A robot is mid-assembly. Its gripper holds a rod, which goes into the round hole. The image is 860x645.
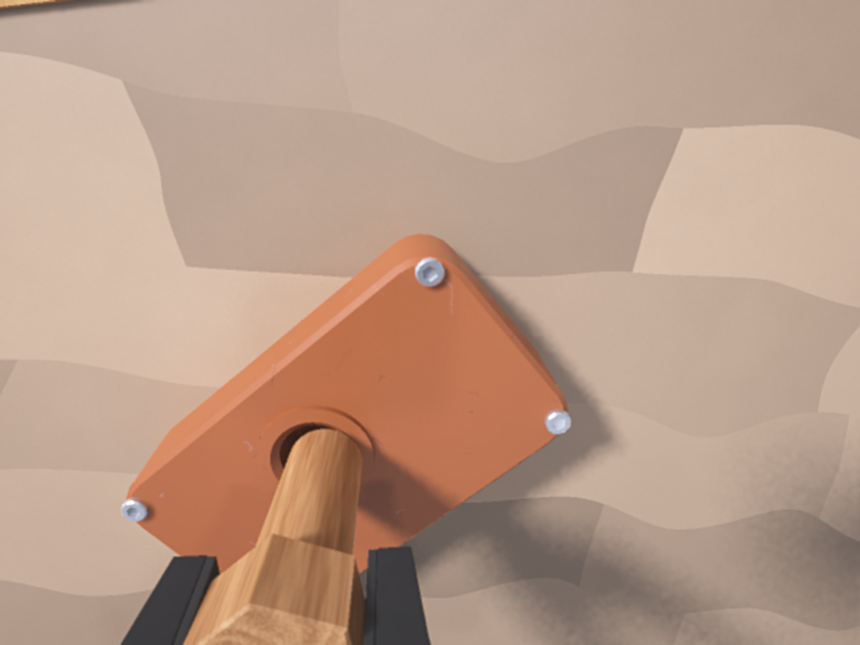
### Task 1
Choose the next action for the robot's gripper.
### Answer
Swing the rod's tail end 6° farther from the camera, pivoting on its tip. Shift the rod 2.6 mm left and 2.1 mm farther from the camera. Then push it straight in.
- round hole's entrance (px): [315, 460]
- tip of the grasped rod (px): [326, 462]
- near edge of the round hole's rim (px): [321, 429]
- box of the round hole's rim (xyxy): [278, 429, 352, 491]
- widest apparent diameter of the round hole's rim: 74 px
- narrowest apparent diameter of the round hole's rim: 61 px
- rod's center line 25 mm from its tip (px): [311, 524]
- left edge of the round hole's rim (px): [278, 454]
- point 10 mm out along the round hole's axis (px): [309, 486]
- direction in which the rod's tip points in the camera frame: [-0.05, -0.25, 0.97]
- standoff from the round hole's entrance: 2.8 mm
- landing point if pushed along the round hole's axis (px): [327, 455]
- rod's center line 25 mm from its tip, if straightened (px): [312, 536]
